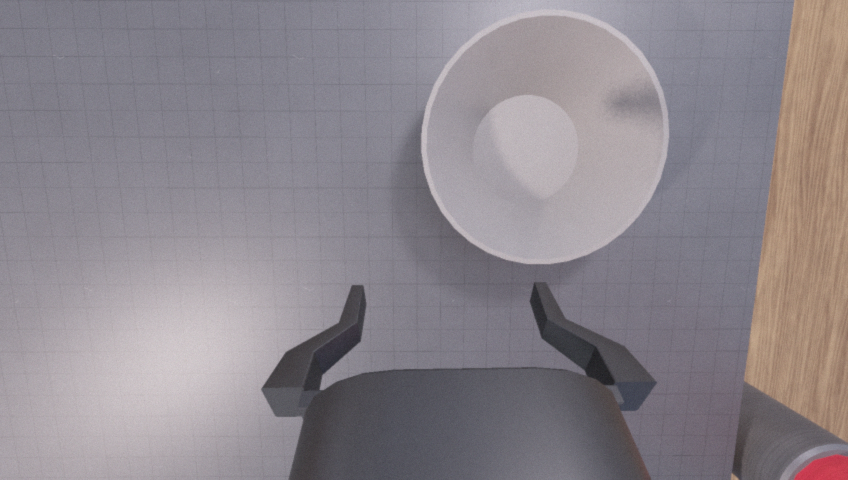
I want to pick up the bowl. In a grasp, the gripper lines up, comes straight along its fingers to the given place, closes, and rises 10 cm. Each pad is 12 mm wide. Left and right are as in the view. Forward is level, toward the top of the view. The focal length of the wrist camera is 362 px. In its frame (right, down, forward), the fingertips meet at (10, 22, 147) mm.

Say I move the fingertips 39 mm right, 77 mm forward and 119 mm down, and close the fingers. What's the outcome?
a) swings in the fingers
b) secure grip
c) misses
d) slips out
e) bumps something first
e

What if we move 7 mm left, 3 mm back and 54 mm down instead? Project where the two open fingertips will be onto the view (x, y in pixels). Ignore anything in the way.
(368, 271) and (490, 269)

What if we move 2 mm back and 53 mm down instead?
(380, 271) and (502, 269)

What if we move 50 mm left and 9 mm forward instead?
(239, 273) and (408, 270)

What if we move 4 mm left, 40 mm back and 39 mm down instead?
(371, 346) and (499, 344)

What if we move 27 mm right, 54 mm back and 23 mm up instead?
(432, 456) and (617, 453)

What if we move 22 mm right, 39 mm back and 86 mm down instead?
(420, 314) and (523, 313)

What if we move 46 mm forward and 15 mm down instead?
(368, 181) and (525, 178)

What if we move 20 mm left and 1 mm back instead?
(315, 297) and (482, 294)
